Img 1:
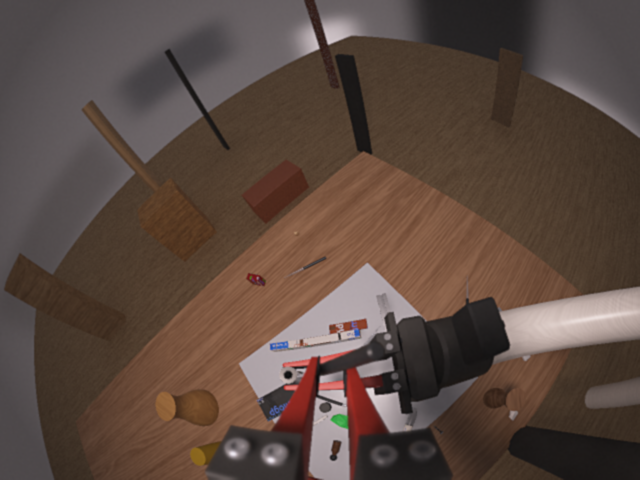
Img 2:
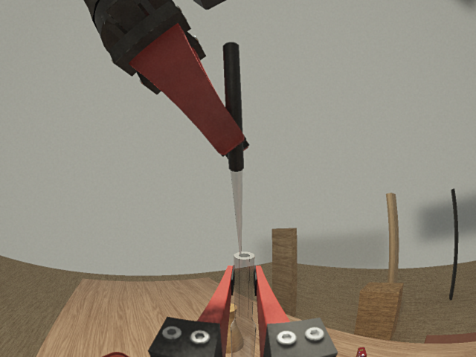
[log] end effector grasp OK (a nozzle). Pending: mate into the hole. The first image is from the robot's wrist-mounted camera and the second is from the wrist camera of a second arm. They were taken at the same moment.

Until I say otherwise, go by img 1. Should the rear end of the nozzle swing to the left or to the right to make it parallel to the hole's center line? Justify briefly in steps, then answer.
Tip at (297, 376)
50 mm back along its center line: (320, 370)
If it were straight, that would be at (287, 369)
The difference has a component of 32.5 px to the right
At about 1.83 px/mm, that's 32.5 / 1.83 = 17.8 mm
Its rear end leans asin(17.8 / 50) = 21° that way, so its tip points to the left
Answer: Left
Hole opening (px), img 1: (288, 374)
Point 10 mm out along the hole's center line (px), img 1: (285, 373)
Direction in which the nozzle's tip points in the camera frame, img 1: [-0.32, 0.55, 0.77]
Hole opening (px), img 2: (244, 255)
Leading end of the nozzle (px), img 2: (240, 253)
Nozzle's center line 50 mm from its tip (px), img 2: (236, 174)
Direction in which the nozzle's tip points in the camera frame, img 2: [0.04, 0.94, 0.34]
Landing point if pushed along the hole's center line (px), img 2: (240, 260)
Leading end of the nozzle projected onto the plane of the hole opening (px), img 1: (298, 377)
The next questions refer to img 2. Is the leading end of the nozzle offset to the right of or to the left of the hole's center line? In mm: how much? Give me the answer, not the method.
Left, 2.3 mm
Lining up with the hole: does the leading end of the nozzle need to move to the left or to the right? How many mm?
Right, 2.3 mm
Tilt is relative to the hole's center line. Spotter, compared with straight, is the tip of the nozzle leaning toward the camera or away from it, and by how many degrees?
Away from the camera, 21°
